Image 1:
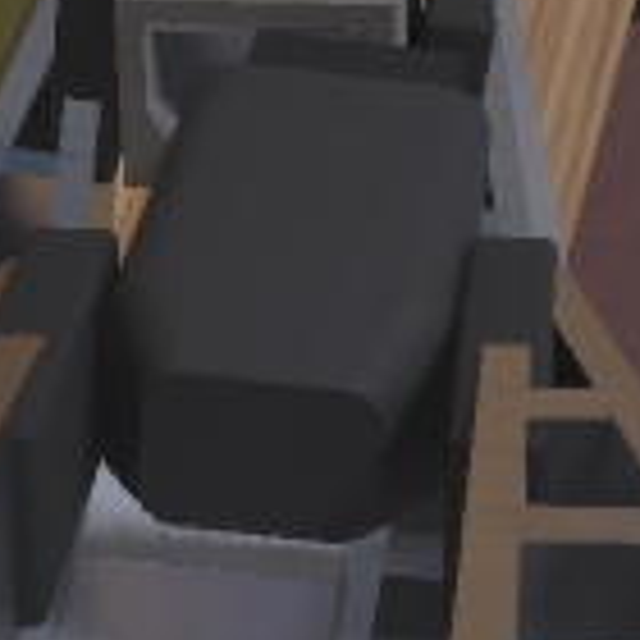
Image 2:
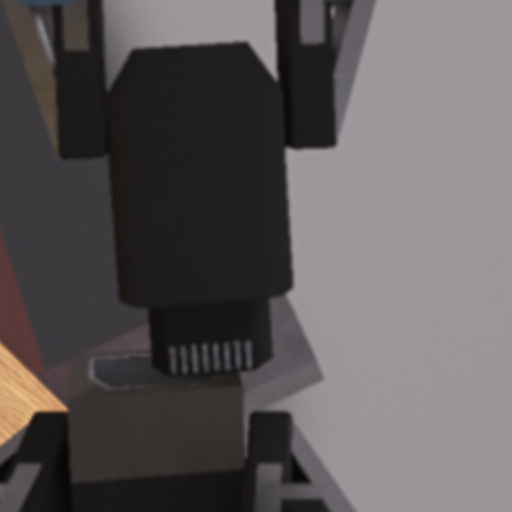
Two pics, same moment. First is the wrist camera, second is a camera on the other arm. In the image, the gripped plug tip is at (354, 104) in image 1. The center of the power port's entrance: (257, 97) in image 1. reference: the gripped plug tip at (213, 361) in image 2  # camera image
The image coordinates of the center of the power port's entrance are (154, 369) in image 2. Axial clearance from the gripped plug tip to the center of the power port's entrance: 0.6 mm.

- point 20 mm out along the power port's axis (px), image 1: (217, 252)
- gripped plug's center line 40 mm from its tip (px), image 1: (264, 438)
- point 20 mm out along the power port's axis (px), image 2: (149, 220)
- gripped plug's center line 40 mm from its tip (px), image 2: (192, 60)
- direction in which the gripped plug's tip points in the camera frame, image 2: [0.06, 0.99, 0.08]
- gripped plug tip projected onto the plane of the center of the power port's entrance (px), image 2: (213, 365)
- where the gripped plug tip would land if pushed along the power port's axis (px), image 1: (355, 100)
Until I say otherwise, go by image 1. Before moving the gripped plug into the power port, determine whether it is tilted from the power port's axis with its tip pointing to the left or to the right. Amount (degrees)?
right, 2 degrees
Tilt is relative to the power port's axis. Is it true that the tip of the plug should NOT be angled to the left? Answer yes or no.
no
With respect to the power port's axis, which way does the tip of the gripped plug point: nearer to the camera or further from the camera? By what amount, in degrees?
further, 1 degree
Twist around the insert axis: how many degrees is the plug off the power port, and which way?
5°, clockwise
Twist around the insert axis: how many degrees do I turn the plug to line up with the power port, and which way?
5°, counterclockwise
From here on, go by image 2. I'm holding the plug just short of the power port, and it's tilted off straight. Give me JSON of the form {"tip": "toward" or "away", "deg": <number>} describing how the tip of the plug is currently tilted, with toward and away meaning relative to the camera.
{"tip": "toward", "deg": 2}
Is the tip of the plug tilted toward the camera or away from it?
toward
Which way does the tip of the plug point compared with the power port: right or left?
Right
